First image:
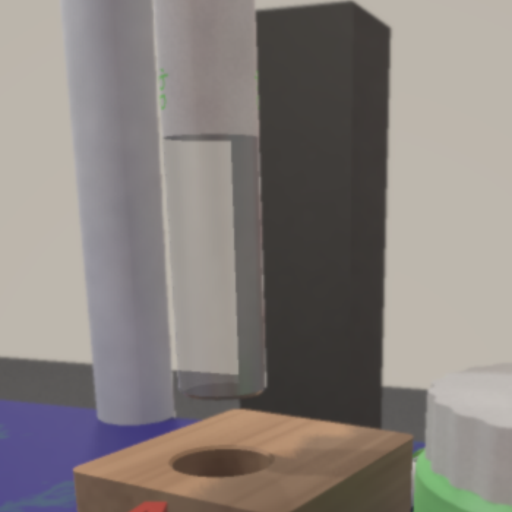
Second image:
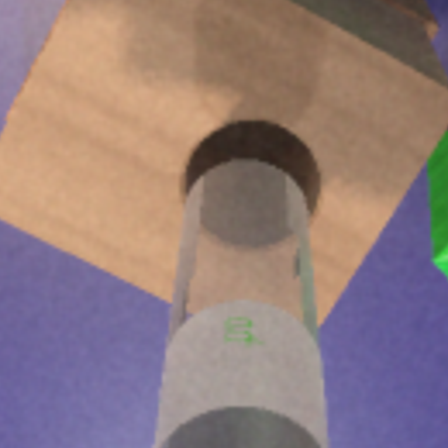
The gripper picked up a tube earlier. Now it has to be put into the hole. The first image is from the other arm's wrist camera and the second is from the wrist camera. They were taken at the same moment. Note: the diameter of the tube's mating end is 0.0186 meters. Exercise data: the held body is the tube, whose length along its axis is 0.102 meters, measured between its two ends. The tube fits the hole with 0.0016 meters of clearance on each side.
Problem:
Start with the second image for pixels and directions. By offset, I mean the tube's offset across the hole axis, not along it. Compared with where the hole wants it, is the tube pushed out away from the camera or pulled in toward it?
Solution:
Pulled in
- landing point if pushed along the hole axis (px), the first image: (225, 458)
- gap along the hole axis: 0.0152 m
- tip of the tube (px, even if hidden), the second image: (245, 216)
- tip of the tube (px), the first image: (223, 391)
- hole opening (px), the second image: (252, 186)
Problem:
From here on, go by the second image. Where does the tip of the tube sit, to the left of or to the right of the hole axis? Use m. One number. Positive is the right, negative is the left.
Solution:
-0.0009
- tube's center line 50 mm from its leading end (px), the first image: (211, 140)
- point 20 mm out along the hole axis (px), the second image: (251, 232)
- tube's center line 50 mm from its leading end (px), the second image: (243, 370)
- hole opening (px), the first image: (222, 460)
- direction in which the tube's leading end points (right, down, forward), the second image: [0.00, -0.51, 0.86]
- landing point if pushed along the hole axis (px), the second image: (246, 182)
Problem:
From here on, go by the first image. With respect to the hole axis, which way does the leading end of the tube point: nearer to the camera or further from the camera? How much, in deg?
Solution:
0.0°
